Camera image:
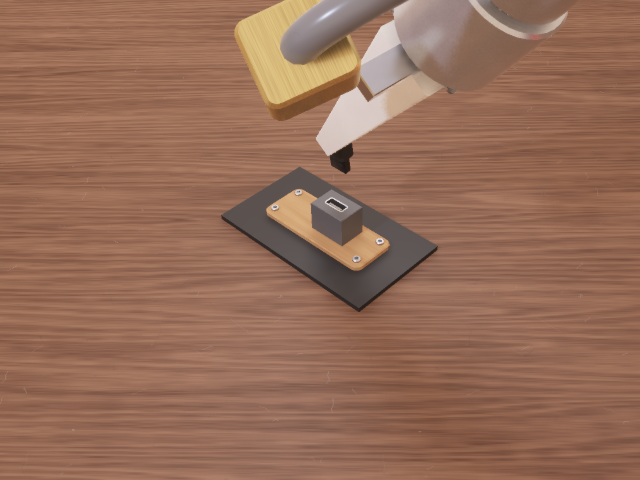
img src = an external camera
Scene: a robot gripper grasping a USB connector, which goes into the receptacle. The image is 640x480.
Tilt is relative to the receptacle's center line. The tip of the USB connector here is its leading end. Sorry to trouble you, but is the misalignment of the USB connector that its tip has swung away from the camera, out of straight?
Yes

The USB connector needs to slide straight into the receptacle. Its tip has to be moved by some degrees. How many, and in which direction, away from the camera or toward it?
8 degrees, toward the camera.

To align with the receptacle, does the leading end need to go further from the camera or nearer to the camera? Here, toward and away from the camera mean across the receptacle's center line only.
nearer
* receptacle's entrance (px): [336, 204]
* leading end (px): [340, 167]
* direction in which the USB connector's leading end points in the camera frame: [0.12, 0.64, 0.76]
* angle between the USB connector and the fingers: 38°
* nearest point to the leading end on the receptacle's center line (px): [335, 175]
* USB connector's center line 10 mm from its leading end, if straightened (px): [340, 153]
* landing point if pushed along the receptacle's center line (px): [341, 197]
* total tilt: 9°
